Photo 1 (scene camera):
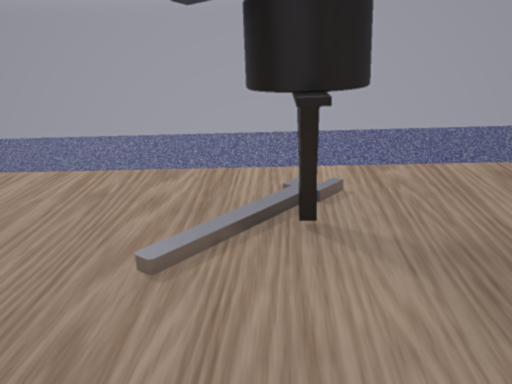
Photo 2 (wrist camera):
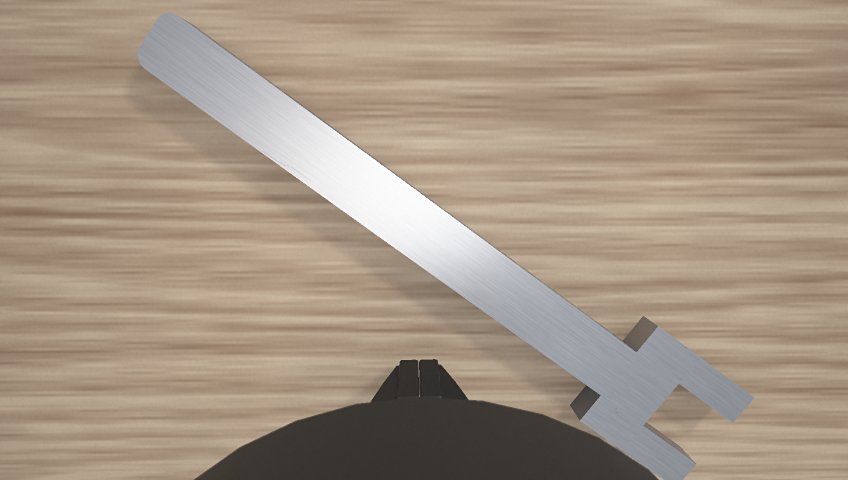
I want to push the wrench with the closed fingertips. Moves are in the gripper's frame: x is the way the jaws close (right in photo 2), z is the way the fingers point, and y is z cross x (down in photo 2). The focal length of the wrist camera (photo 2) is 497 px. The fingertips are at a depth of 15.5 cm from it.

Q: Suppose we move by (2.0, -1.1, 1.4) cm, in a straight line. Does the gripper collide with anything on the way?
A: Yes.

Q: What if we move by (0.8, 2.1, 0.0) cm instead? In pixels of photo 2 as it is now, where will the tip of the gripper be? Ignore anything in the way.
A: (446, 438)
